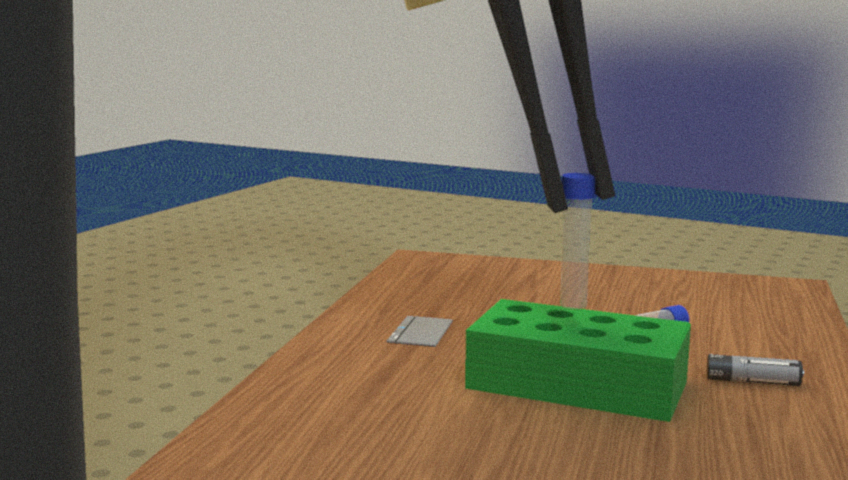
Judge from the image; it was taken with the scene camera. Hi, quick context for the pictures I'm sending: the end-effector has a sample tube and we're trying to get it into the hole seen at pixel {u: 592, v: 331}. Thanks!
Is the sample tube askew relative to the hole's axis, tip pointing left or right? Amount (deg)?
0 degrees
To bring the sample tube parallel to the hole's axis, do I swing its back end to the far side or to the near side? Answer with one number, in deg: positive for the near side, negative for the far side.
0
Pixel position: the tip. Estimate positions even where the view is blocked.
[573, 306]
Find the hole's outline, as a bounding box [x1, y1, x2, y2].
[578, 327, 606, 336]
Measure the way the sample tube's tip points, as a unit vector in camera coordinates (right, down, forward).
[0.00, 0.97, 0.24]
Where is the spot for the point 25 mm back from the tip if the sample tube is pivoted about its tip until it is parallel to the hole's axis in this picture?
[575, 261]
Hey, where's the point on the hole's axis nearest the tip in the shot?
[593, 310]
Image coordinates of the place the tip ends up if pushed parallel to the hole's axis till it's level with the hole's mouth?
[572, 328]
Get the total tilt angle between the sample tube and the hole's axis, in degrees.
0
